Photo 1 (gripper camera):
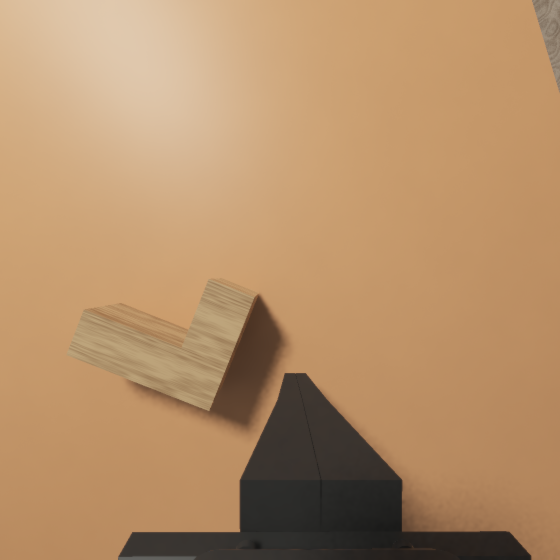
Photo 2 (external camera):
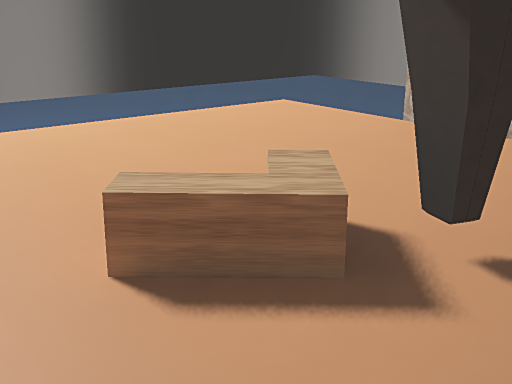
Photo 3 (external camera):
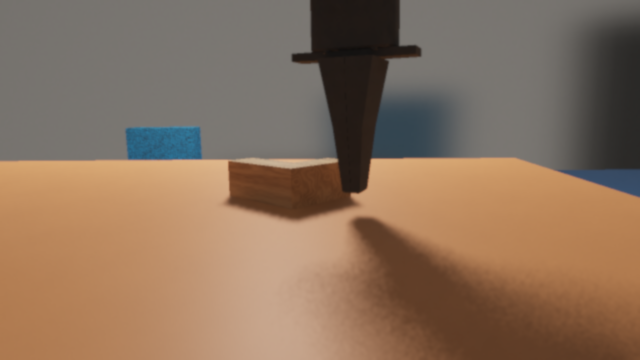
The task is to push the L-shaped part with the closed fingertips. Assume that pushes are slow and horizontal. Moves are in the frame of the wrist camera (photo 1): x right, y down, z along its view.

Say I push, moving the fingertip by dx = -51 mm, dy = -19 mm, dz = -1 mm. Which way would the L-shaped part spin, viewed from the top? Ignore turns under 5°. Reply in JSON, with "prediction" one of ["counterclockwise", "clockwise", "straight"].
{"prediction": "straight"}

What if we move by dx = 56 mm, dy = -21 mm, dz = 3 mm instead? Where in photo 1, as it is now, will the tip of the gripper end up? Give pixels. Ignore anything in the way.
(382, 351)
